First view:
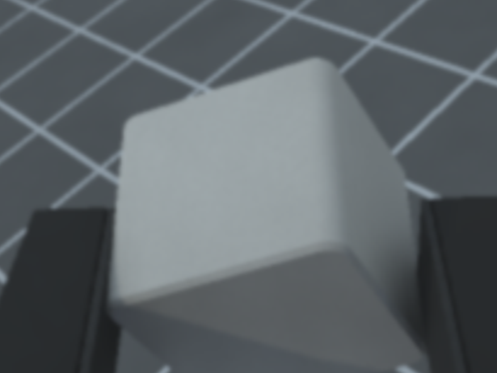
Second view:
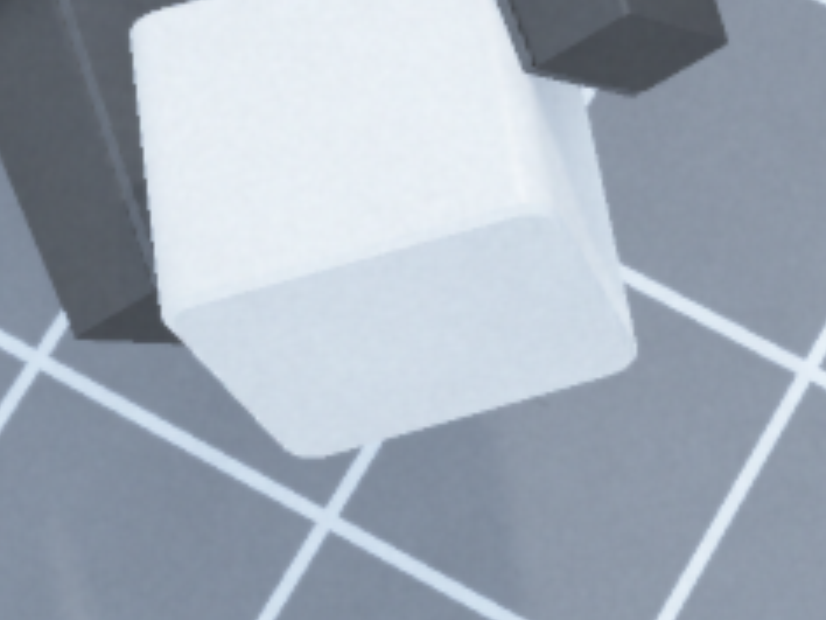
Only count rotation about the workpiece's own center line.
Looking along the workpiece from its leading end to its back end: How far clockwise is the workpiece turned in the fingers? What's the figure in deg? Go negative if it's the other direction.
24
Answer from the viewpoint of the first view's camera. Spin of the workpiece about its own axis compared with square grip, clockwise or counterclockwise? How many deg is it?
Counterclockwise, 24°
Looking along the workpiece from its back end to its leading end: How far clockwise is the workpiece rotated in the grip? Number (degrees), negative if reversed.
-24
